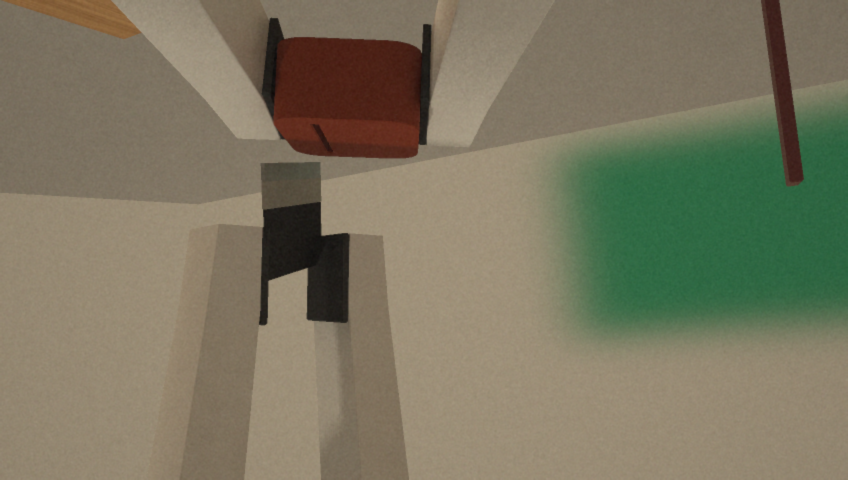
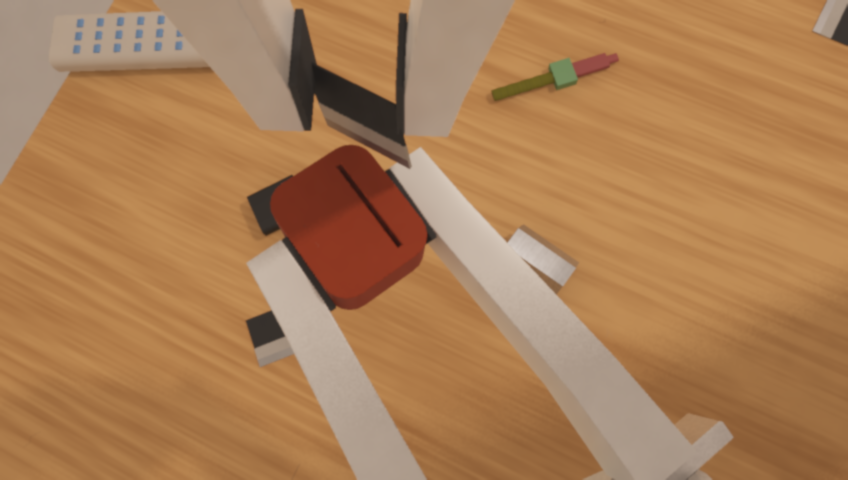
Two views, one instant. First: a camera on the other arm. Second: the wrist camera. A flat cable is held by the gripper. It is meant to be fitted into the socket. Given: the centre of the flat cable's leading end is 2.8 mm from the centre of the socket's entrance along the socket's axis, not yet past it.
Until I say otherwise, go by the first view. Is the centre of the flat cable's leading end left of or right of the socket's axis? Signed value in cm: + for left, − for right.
0.65
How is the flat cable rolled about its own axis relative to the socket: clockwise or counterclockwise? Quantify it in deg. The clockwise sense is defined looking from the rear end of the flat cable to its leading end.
Counterclockwise, 20°
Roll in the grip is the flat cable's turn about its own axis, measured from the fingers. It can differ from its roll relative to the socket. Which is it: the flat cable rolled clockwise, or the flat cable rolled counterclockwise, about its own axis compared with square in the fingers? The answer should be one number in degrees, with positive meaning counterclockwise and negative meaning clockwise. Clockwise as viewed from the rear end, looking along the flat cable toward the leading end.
-32
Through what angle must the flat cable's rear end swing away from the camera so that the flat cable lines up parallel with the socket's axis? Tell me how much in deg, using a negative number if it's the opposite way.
-11
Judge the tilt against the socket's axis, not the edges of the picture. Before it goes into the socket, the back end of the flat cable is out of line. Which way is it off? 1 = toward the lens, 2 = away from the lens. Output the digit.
2
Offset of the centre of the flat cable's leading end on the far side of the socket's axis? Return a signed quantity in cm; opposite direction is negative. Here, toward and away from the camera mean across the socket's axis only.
1.31
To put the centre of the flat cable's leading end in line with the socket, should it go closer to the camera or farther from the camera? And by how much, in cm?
Closer, 1.31 cm
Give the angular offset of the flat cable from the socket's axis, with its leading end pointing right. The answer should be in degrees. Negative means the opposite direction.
-4
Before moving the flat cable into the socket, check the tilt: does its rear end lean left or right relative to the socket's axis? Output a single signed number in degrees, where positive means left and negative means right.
-4
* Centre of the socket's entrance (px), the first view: (323, 140)
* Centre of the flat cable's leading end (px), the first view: (292, 162)
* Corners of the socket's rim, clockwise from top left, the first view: (311, 124), (317, 124), (333, 153), (327, 152)
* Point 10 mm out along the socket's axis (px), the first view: (321, 185)
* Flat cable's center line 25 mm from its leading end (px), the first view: (295, 267)
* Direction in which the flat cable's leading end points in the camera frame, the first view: [0.00, -0.99, -0.13]
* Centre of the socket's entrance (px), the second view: (368, 204)
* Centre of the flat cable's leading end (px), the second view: (368, 145)
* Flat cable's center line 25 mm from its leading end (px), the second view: (347, 83)
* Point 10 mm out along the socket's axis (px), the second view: (367, 190)
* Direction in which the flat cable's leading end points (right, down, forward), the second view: [0.11, 0.41, 0.91]
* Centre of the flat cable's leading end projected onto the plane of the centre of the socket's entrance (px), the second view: (369, 150)
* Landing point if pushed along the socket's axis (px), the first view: (293, 150)
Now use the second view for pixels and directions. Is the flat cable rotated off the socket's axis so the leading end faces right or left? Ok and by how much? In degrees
Right, 8°
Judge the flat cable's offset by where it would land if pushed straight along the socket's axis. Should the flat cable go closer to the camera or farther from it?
Closer
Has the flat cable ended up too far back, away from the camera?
Yes
